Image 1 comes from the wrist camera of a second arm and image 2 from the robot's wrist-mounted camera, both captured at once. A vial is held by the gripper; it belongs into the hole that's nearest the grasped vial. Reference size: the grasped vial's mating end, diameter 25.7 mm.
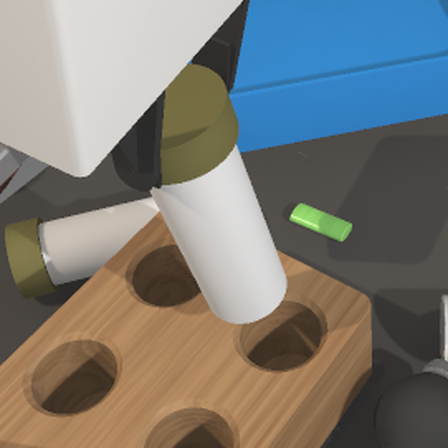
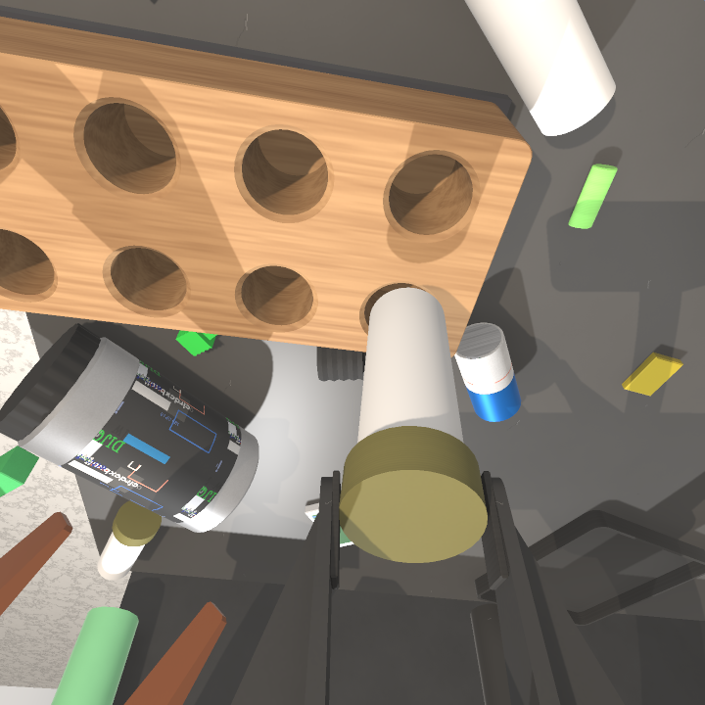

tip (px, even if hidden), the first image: (247, 290)
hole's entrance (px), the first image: (280, 330)
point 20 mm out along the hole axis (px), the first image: (274, 295)
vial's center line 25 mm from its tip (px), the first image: (226, 243)
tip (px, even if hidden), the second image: (406, 319)
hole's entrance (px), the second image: (399, 315)
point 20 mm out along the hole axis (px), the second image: (403, 349)
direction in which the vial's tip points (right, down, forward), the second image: [0.08, -0.57, 0.82]
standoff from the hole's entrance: 16 mm
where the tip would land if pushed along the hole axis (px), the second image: (403, 293)
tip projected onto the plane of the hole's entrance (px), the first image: (253, 319)
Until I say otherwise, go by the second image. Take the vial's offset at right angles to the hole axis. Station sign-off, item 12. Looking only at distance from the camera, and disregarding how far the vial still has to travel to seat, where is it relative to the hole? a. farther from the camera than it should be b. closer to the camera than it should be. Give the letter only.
b
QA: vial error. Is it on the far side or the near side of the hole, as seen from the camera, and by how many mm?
Near side, 10 mm
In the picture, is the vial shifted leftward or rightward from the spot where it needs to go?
It's shifted rightward.
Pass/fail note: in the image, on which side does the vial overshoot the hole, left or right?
Right
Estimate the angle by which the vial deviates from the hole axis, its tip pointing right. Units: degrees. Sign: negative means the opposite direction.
3
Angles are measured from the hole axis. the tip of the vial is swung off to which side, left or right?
right
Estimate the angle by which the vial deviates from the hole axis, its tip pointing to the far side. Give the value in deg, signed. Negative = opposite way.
7
